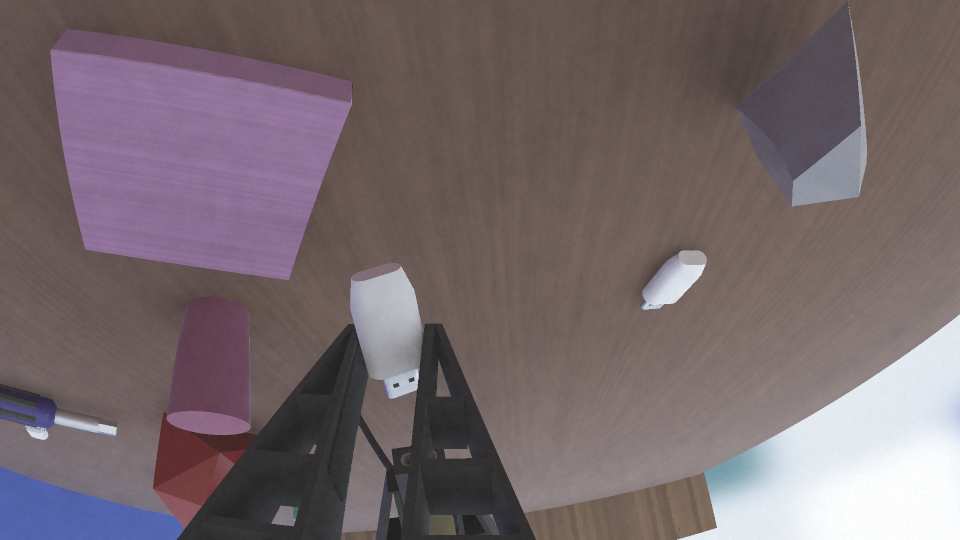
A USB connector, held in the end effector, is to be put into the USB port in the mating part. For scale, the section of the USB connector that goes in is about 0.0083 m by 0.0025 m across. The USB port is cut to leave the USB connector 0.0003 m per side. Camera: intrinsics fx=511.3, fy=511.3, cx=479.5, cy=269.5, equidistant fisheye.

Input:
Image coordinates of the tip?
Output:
(405, 391)
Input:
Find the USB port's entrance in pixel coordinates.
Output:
(418, 457)
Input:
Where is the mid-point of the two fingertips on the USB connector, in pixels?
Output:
(397, 341)
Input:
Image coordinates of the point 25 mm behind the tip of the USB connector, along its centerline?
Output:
(380, 293)
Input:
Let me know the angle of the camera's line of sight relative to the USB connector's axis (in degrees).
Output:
54°
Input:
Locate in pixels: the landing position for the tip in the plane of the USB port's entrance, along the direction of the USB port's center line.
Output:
(418, 458)
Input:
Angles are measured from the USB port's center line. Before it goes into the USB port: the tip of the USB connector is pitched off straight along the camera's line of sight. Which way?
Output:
Toward the lens
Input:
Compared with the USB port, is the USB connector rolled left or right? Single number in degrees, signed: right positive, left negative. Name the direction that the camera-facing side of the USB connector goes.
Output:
+15
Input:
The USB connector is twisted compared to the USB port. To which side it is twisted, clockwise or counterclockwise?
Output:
Counterclockwise
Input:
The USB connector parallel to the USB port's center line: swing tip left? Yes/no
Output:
Yes
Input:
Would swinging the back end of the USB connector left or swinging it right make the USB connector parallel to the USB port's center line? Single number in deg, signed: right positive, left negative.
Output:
+3
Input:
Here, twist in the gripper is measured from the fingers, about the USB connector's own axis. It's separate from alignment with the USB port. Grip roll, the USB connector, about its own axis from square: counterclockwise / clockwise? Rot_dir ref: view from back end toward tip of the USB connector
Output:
Counterclockwise
